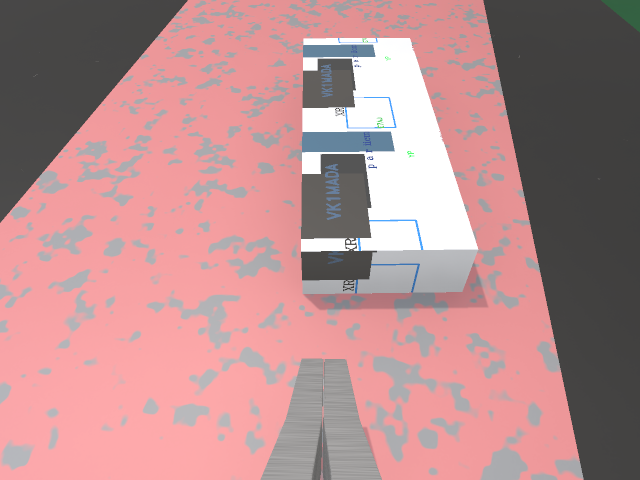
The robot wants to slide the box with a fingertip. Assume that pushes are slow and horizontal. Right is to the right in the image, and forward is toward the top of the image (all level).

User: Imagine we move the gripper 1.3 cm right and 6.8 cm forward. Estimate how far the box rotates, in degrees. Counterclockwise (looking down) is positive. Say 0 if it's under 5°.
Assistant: 0
